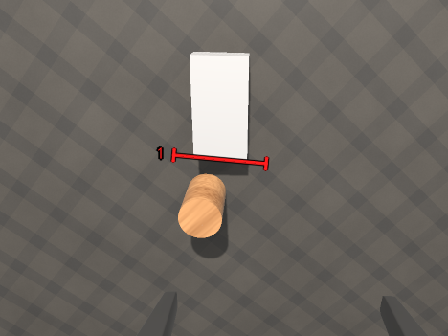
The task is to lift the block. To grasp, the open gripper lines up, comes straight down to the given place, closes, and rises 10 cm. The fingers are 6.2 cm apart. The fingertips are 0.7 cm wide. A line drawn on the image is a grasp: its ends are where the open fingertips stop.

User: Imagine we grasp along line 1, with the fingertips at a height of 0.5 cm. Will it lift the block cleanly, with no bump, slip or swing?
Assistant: No.
